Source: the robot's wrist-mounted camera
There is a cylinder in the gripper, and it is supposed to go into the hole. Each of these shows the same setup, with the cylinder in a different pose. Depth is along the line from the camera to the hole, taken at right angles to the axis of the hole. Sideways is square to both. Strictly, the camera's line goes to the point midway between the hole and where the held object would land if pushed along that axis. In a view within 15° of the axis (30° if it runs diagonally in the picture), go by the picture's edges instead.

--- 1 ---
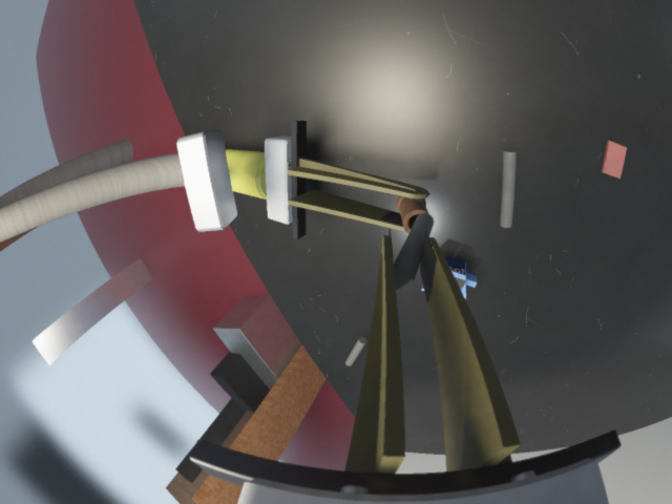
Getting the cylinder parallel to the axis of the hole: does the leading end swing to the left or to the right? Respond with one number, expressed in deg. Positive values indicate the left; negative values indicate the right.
16.5
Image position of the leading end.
(425, 221)
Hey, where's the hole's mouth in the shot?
(417, 223)
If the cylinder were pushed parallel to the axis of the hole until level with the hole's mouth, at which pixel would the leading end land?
(424, 220)

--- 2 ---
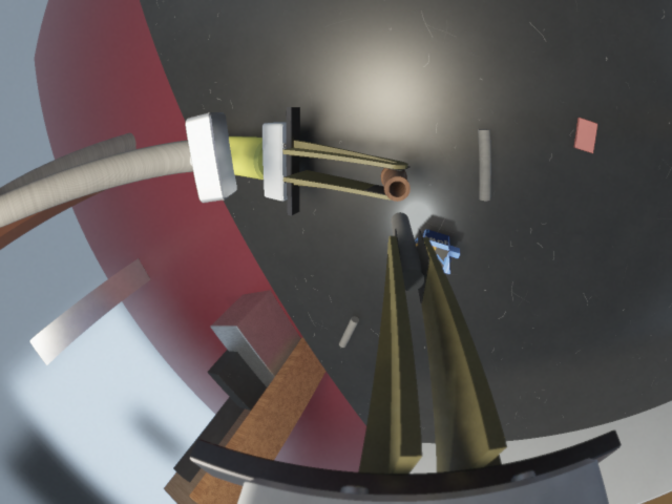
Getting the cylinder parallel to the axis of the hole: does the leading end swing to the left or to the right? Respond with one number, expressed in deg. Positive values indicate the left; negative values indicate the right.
0.2
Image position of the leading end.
(400, 220)
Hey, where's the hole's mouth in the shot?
(397, 189)
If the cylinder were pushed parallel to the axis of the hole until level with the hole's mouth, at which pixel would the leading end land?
(396, 203)

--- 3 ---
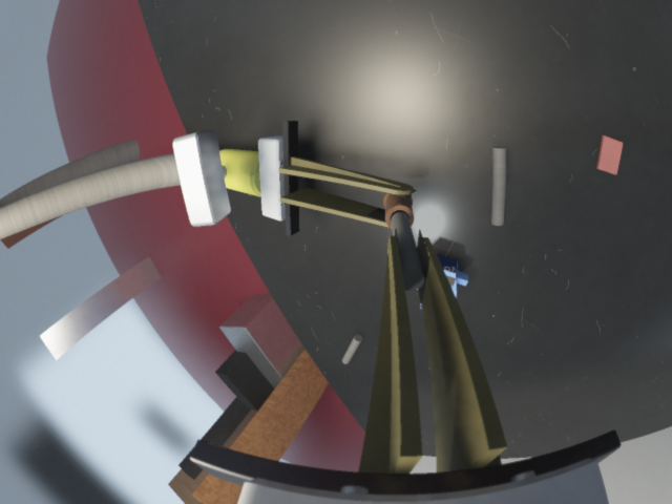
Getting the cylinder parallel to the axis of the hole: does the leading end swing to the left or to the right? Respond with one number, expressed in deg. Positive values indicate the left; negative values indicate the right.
-2.4
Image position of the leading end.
(400, 220)
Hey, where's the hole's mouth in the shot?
(399, 218)
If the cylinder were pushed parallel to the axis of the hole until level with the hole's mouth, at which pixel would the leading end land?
(399, 218)

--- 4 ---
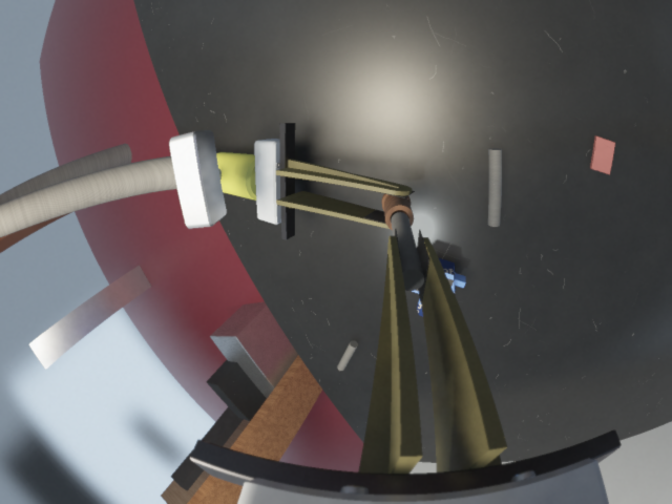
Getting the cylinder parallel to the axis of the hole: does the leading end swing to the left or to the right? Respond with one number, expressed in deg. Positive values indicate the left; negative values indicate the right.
0.0
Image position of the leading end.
(400, 220)
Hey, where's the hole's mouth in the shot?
(399, 219)
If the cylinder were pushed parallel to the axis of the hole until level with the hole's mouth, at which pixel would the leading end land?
(399, 219)

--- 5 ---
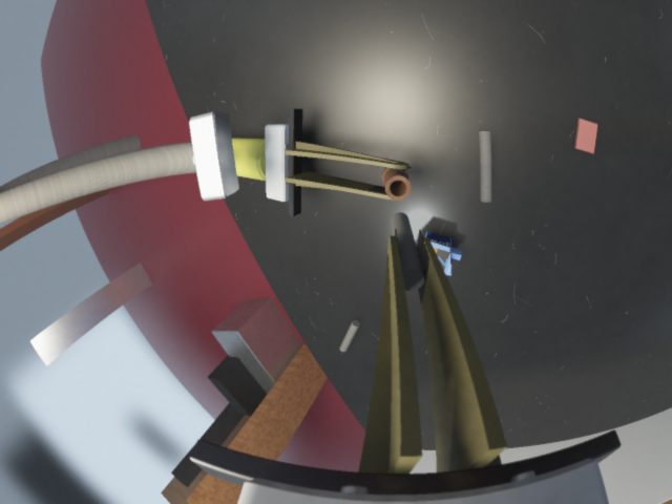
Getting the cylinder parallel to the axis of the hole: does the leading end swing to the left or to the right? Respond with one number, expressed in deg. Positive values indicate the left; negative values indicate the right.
0.0
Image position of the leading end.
(400, 220)
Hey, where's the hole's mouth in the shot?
(398, 188)
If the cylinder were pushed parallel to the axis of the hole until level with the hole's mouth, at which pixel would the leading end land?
(396, 204)

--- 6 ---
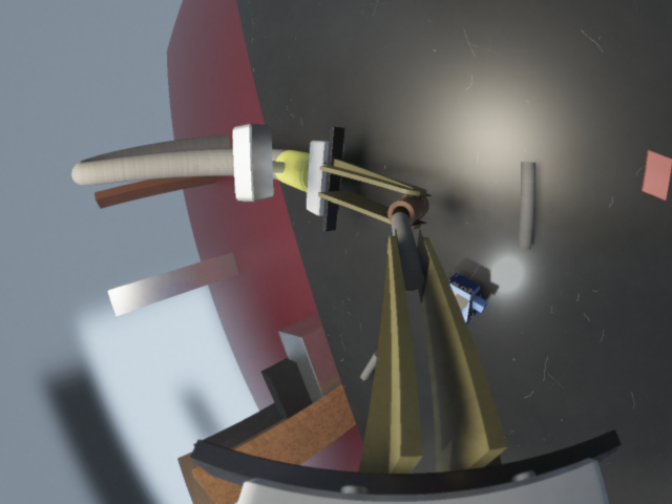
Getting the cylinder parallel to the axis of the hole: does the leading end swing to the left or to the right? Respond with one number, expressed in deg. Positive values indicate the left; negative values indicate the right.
-23.8
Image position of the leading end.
(400, 220)
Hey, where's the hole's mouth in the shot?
(401, 214)
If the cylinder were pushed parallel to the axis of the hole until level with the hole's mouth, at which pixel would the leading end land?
(403, 218)

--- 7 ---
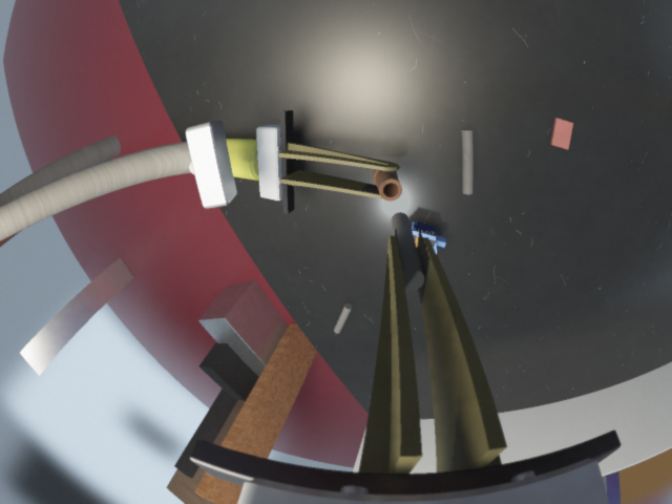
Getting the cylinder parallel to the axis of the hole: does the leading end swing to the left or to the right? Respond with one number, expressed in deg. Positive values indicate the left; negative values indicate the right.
3.4
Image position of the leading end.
(400, 220)
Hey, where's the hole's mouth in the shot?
(390, 190)
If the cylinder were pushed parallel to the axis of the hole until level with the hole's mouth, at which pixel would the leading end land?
(388, 191)

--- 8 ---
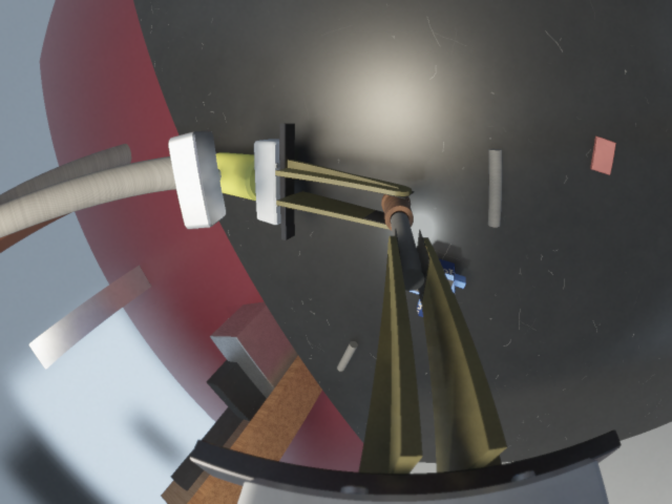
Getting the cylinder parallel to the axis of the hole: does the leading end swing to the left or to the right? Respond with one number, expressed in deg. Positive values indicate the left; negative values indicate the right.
-0.3
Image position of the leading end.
(399, 220)
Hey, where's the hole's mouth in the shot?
(399, 219)
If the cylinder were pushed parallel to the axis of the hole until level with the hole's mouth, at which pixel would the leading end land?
(399, 219)
